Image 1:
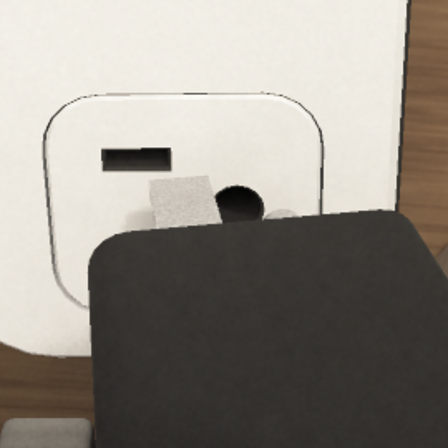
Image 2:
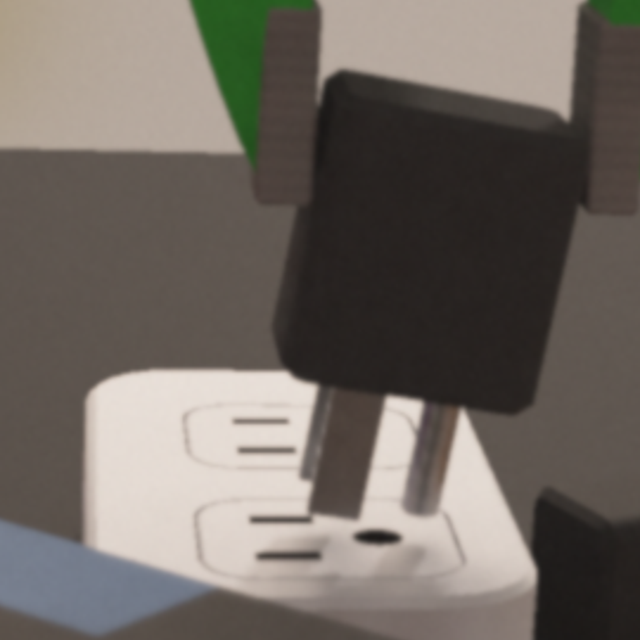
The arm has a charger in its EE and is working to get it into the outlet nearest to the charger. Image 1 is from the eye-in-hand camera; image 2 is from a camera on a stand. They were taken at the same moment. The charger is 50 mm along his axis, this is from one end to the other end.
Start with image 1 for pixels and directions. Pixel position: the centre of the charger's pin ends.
(226,230)

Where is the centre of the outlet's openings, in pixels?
(184,210)

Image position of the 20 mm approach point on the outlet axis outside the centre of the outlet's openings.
(176,317)

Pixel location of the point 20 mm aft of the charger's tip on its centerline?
(260,342)

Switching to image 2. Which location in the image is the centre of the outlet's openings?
(328,537)

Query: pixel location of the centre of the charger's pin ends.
(370,506)

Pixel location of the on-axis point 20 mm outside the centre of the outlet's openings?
(337,376)

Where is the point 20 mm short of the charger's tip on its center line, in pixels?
(405,346)

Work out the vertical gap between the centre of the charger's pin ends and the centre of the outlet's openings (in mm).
4.0 mm

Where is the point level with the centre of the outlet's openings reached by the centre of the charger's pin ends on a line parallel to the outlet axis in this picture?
(368,538)

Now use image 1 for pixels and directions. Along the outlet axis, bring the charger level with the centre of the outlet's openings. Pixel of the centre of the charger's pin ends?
(226,211)

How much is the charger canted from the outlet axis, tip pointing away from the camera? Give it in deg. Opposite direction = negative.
+1

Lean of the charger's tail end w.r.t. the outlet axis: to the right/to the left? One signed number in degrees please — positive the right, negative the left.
+9

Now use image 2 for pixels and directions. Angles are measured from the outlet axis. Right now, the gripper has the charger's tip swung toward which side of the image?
Left

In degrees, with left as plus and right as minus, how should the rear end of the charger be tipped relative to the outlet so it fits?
+9°

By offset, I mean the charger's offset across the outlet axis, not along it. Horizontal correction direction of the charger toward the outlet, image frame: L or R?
L

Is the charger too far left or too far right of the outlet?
right
